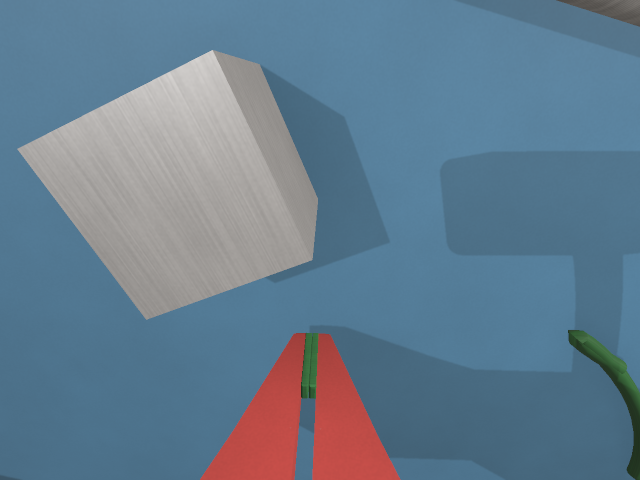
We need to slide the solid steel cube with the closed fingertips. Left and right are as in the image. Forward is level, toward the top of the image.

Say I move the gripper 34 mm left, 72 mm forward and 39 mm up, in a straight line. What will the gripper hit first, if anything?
The solid steel cube

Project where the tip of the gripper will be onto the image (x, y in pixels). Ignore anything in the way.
[129, 185]

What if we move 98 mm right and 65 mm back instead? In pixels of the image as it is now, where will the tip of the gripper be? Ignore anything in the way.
[526, 453]
